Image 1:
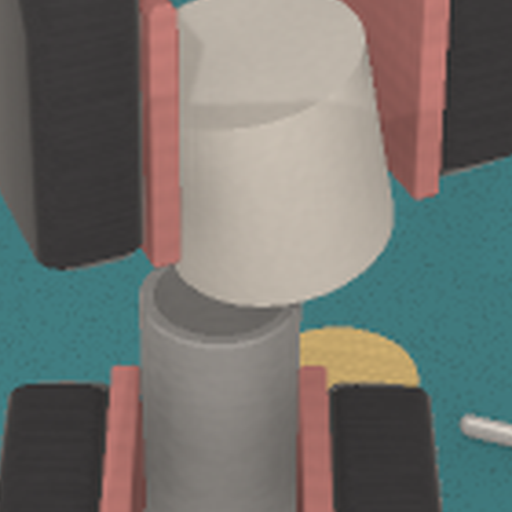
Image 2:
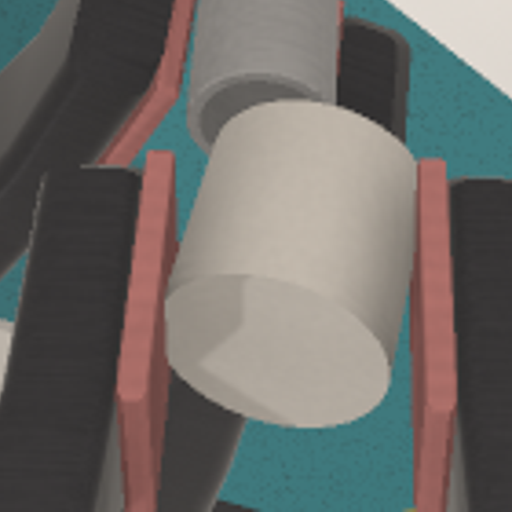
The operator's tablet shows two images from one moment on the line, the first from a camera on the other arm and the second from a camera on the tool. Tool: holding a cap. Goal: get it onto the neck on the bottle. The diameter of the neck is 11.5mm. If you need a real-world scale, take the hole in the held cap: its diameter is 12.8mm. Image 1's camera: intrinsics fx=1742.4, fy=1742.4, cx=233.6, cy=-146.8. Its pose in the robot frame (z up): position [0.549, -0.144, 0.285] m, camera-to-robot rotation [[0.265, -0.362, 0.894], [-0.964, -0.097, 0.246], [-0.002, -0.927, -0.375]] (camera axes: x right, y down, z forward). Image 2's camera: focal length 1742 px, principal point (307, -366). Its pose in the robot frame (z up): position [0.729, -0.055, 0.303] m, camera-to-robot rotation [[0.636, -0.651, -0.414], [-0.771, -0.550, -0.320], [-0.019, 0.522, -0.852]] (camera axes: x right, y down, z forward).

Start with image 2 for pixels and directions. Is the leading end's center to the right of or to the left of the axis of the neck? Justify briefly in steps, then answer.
Leading end at (319, 174), neck at (260, 124)
Gap along the axis ≈ 4.4 mm
Pushed straight on, it lands at (320, 127)
Its miss has a component of 60.1 px right
Scale that way ≈ 13.13 px/mm
Offset = 60.1 / 13.13 = 4.6 mm
So: right

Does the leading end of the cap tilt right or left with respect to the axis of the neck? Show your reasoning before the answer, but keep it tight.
Leading end at (319, 174)
10 mm back along its center line: (288, 288)
If it were straight, that would be at (316, 290)
The difference has a component of 27.5 px left
At about 14.43 px/mm, that's 27.5 / 14.43 = 1.9 mm
Its rear end leans asin(1.9 / 10) = 11° that way, so its leading end points right
So: right
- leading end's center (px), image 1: (280, 227)
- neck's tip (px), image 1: (220, 293)
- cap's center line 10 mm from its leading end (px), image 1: (257, 114)
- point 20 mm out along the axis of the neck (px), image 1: (218, 45)
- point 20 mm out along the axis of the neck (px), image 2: (245, 357)
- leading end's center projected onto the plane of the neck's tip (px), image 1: (280, 278)
